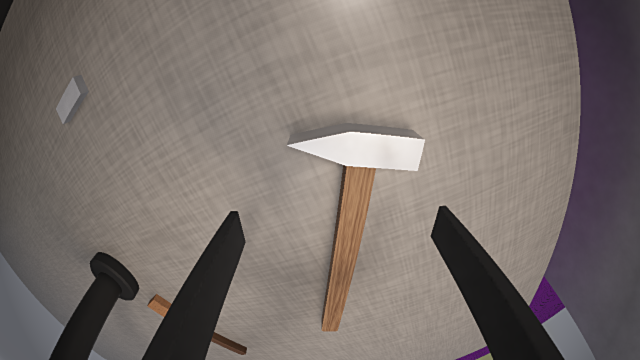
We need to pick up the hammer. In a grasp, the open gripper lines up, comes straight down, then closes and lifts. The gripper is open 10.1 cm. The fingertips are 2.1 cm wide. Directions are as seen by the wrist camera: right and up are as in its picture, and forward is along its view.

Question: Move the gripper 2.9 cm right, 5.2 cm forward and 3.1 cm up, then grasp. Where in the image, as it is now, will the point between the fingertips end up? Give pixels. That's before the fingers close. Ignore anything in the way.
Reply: (375, 169)

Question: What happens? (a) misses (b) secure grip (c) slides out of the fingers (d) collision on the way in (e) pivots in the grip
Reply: b
